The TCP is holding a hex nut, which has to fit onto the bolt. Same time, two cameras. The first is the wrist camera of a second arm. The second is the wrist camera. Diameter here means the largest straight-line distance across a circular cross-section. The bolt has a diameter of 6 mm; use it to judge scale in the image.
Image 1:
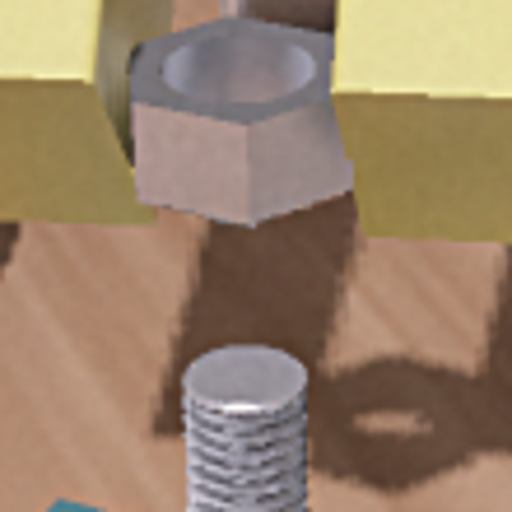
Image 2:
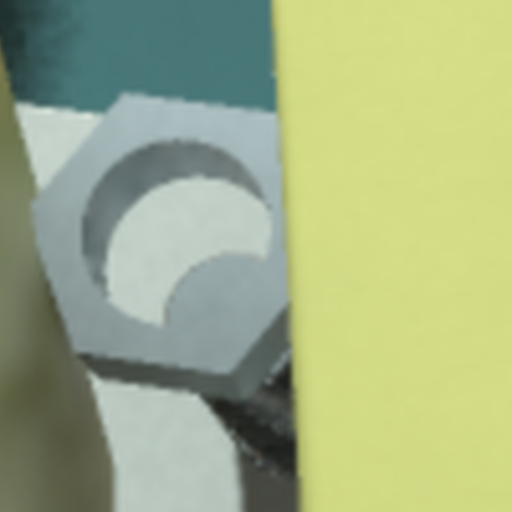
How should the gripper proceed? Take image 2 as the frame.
It's lined up and straight, so push it straight on.
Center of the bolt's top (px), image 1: (245, 375)
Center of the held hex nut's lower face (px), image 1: (240, 171)
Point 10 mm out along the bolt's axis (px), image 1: (240, 185)
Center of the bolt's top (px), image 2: (232, 320)
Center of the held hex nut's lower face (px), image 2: (196, 265)
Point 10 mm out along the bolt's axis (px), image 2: (196, 262)
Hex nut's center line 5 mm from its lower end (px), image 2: (175, 232)
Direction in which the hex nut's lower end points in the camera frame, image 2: [0.15, 0.27, 0.95]
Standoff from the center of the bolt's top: 10.6 mm
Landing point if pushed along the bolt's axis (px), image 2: (234, 326)
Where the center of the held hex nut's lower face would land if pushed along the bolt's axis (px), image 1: (245, 372)
